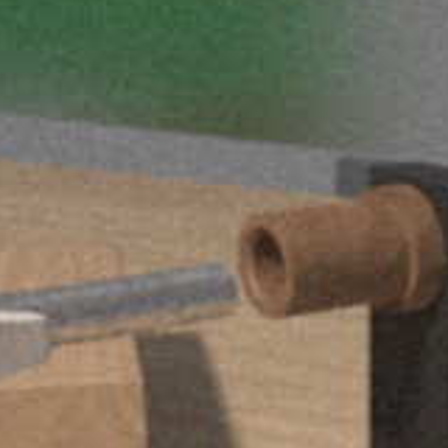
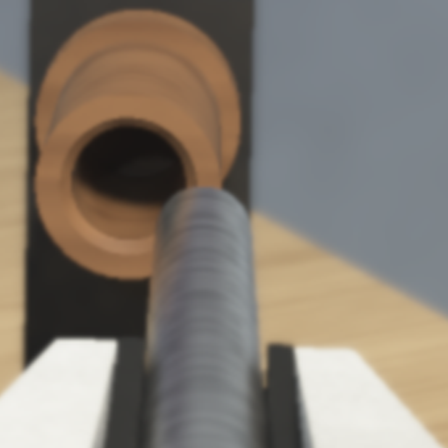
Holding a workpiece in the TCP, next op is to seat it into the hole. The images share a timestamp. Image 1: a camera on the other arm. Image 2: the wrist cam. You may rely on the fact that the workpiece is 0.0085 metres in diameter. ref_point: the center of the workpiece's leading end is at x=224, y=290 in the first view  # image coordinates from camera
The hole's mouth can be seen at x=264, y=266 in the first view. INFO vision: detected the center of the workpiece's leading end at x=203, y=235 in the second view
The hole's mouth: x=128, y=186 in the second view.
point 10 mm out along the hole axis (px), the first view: x=206, y=274
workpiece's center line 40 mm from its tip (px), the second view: x=203, y=438
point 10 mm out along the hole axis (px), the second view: x=123, y=220
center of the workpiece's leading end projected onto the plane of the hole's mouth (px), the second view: x=203, y=196
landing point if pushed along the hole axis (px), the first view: x=287, y=280

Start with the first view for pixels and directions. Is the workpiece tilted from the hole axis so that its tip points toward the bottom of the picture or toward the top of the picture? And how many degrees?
up, 1°
